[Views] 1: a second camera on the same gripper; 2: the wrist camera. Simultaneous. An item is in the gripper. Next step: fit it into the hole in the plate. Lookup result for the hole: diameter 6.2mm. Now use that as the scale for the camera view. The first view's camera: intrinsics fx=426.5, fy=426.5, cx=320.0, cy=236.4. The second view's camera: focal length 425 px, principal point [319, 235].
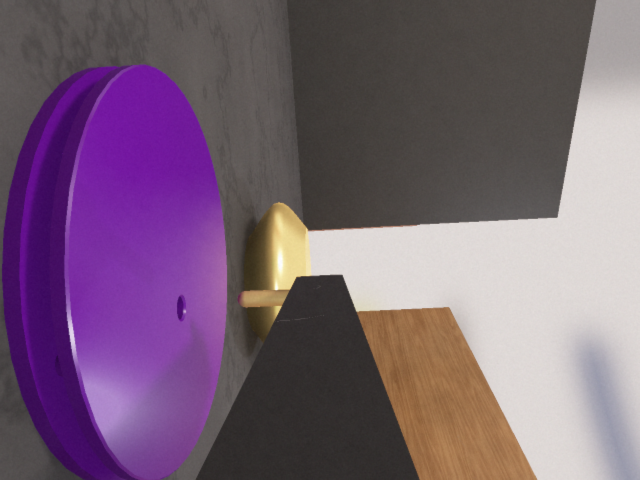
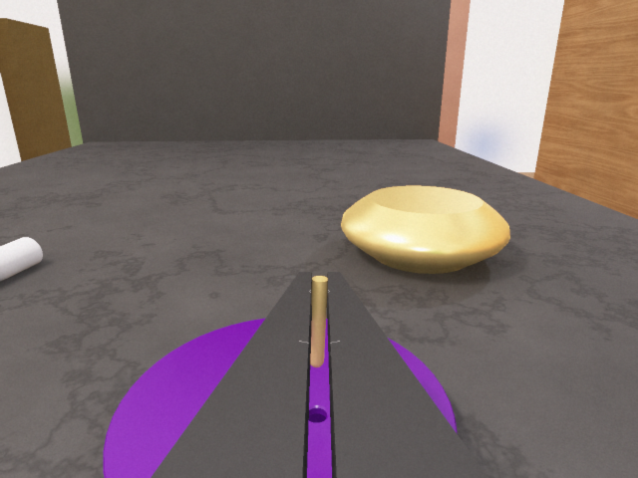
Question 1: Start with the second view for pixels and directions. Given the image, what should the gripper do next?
Tilt the item's back end 2° left and 3° to the near side, pivoting on its tip. Shift the item 3.1 mm to the near side. Then push it straight in.
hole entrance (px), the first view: [181, 307]
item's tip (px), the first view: [237, 299]
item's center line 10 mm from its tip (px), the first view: [273, 298]
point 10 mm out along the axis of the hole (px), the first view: [218, 306]
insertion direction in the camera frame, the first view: [-1.00, 0.05, 0.02]
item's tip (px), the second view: [316, 366]
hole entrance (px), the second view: [316, 413]
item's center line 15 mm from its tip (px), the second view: [318, 320]
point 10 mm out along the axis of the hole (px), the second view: [316, 386]
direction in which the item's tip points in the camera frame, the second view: [-0.04, 0.96, 0.28]
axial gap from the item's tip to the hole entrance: 14.8 mm
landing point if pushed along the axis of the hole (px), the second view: [316, 406]
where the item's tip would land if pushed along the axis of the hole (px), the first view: [184, 301]

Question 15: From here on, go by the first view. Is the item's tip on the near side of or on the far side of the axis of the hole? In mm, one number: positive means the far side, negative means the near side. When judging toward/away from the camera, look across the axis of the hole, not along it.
+2.7

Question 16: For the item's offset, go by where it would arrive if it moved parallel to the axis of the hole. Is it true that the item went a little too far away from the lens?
Yes
